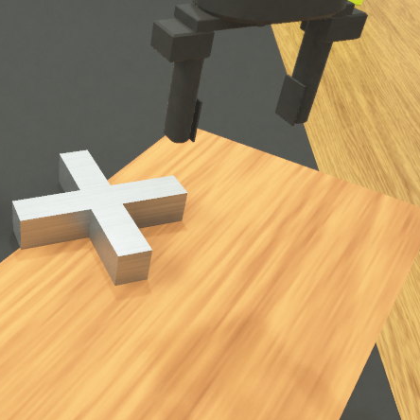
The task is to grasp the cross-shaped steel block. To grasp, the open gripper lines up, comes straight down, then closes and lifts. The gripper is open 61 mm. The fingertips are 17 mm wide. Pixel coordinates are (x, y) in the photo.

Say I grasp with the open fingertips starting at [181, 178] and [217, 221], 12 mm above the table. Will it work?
No.
